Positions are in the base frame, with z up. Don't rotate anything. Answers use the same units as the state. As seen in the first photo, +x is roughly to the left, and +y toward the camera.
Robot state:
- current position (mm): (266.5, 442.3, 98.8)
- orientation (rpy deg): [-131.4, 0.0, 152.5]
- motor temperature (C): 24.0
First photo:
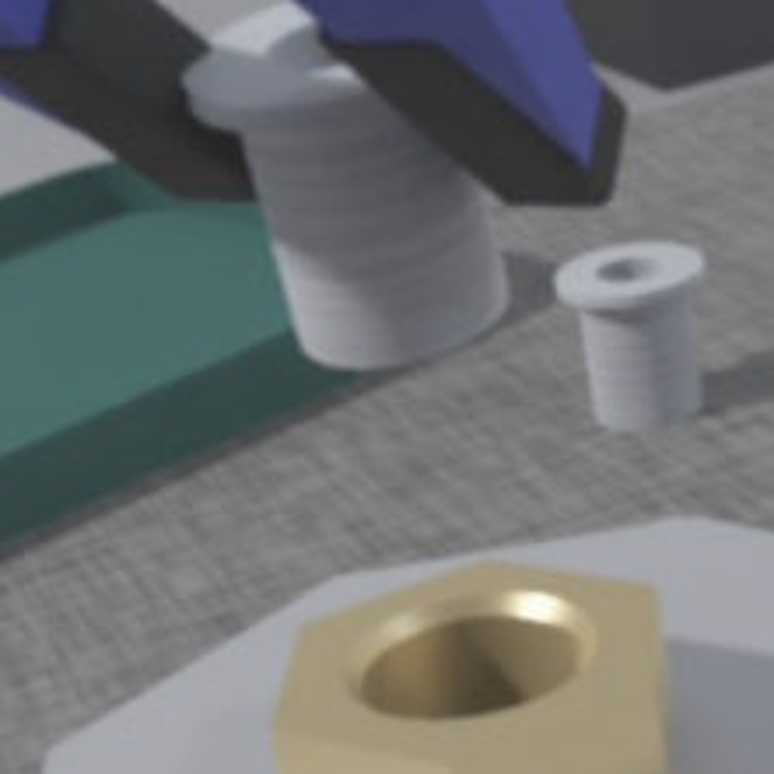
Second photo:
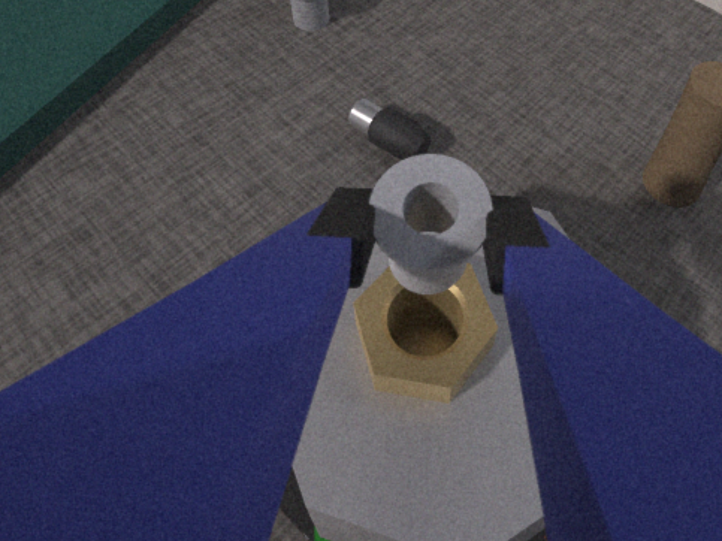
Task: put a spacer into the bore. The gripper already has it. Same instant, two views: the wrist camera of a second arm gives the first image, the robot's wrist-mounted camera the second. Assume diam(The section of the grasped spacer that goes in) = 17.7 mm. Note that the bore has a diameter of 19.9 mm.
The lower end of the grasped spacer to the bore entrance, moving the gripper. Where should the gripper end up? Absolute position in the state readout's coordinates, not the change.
(266.2, 442.1, 66.4)
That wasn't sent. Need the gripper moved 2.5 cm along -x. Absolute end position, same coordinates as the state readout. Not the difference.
(241.5, 442.3, 98.8)
